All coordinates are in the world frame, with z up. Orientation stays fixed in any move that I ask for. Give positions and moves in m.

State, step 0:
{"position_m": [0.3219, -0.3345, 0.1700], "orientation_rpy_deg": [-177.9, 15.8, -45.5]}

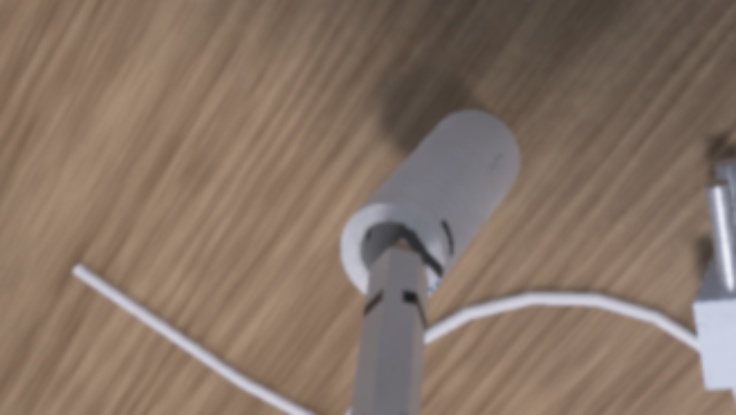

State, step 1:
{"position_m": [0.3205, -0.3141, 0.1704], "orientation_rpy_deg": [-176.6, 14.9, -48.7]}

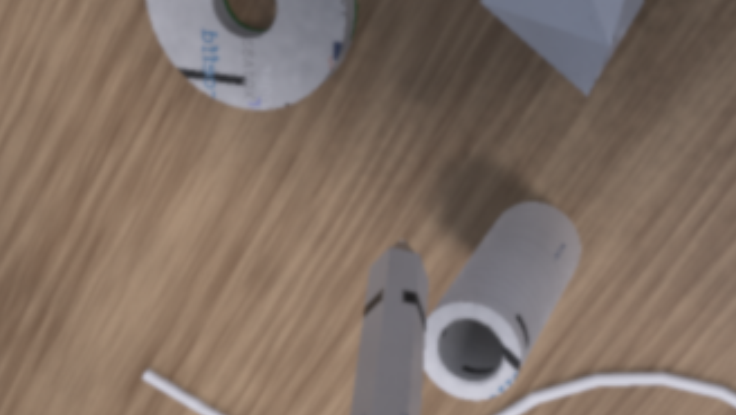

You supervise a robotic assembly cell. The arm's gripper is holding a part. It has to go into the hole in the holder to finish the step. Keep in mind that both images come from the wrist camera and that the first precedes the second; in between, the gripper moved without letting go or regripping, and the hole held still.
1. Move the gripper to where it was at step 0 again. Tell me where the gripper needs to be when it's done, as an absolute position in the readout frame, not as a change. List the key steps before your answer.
Now at [0.3205, -0.3141, 0.1704]
Move by [0.0014, -0.0204, -0.0004]
x: 0.3205 + 0.0014 = 0.3219
y: -0.3141 - 0.0204 = -0.3345
z: 0.1704 - 0.0004 = 0.1700
Answer: [0.3219, -0.3345, 0.1700]

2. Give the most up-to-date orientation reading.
[-176.6, 14.9, -48.7]

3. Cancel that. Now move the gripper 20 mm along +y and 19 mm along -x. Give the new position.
[0.3015, -0.2941, 0.1704]
